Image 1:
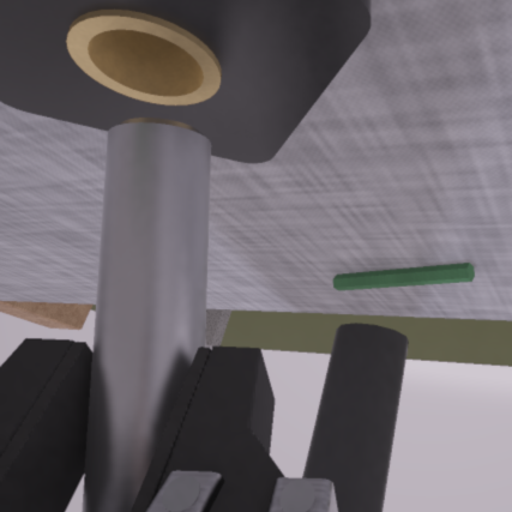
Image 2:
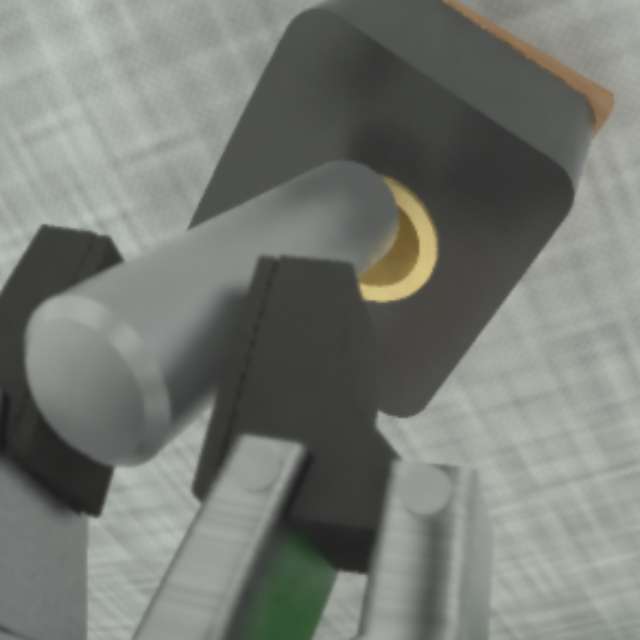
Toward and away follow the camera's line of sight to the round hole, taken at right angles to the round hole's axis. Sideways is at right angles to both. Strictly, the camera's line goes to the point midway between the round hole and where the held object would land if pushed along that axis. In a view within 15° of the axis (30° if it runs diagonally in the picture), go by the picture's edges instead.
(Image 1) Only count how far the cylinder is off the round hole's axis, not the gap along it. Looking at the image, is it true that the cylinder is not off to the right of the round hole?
No
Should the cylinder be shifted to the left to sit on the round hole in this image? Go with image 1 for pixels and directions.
Yes
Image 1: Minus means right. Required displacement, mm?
4.1 mm
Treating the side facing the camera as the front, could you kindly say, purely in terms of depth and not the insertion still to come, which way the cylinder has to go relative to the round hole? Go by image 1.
Toward the front
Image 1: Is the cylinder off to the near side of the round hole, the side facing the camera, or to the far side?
far
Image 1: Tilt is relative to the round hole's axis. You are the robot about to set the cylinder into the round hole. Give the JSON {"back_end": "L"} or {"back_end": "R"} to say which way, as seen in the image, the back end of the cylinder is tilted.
{"back_end": "R"}
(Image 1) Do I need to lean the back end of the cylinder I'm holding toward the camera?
Yes.
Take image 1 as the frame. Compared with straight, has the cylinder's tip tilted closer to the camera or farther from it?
Closer to the camera.
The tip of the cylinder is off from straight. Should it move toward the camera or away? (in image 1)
away
